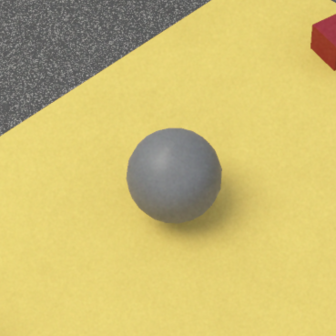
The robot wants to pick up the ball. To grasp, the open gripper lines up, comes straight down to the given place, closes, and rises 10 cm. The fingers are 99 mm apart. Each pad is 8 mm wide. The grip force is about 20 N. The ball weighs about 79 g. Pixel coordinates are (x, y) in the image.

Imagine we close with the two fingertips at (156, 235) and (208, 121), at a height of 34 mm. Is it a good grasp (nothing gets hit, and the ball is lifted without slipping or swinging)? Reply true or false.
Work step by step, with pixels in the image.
Way in: clear.
The fingers overlap it by 29 mm from their tips.
Width at the pads: 61 mm
Once gripped, the pads press on it about 10° from head-on.
Weight: about 79 g
Center of mass: (174, 175), 7 mm horizontally from the middle of where it's gripped
The pads can hold that.
Answer: true
